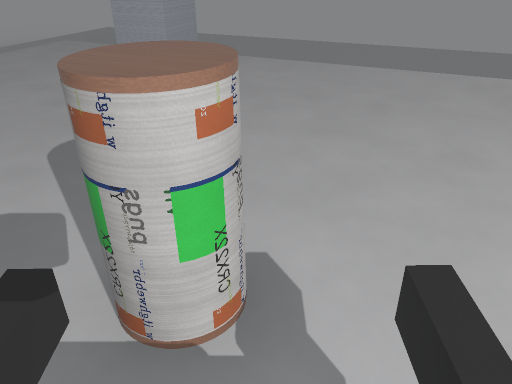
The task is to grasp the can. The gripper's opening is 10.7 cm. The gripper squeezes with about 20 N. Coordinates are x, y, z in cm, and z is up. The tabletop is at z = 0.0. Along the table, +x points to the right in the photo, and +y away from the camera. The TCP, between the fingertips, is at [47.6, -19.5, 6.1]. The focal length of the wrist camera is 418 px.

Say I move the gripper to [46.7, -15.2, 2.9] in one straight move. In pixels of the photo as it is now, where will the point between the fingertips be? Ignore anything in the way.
[217, 278]

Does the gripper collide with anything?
No.
